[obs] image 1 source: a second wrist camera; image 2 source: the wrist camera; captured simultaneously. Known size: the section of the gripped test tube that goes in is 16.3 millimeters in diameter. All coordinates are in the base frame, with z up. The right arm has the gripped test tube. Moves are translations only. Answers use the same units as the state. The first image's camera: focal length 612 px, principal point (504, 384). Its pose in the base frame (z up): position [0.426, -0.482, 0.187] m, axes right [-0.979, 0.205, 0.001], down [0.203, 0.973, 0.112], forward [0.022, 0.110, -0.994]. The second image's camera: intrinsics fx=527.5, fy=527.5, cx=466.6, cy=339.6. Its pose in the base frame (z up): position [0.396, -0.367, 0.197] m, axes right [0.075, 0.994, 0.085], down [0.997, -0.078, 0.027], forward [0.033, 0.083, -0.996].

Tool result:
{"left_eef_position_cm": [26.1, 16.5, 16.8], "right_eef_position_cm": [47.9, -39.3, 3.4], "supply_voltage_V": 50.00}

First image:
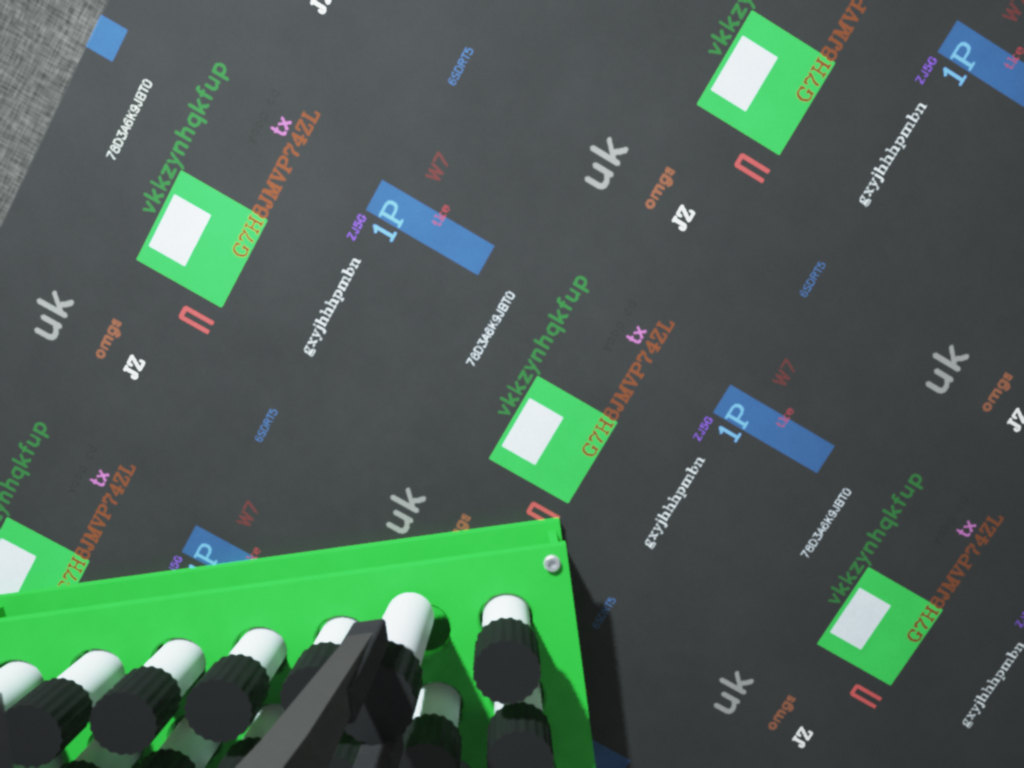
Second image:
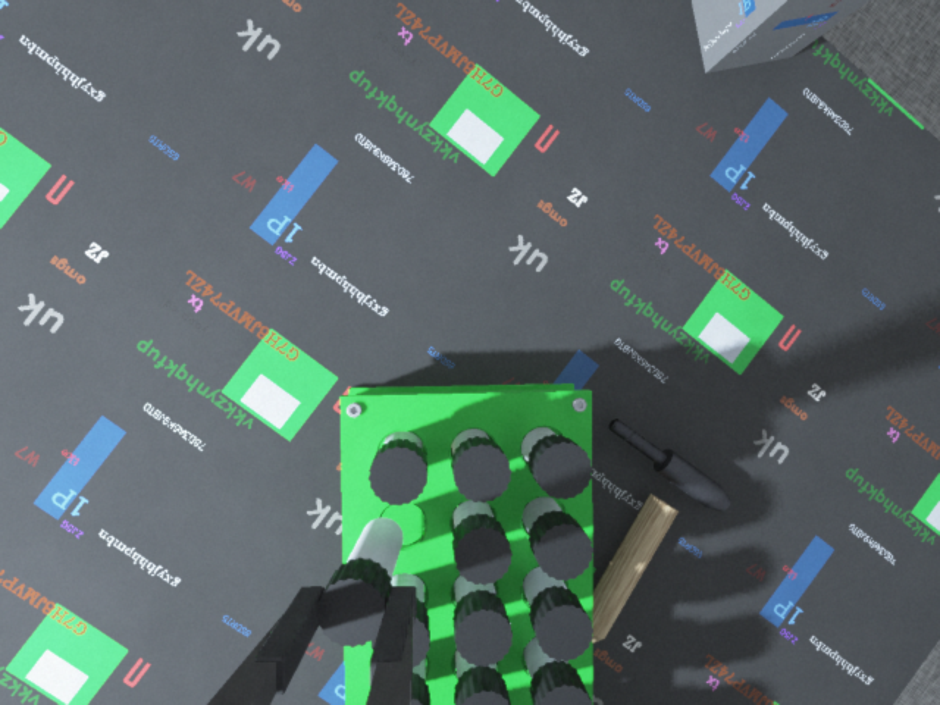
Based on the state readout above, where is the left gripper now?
[26.1, 16.5, 16.8]
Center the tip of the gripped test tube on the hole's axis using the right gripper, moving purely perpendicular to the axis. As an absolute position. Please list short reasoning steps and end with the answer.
Now at [47.9, -39.3, 3.4]
Move by [-0.3, 0.8, 0.0]
x: 47.9 - 0.3 = 47.6
y: -39.3 + 0.8 = -38.5
z: 3.4 + 0.0 = 3.4
Final answer: [47.6, -38.5, 3.4]
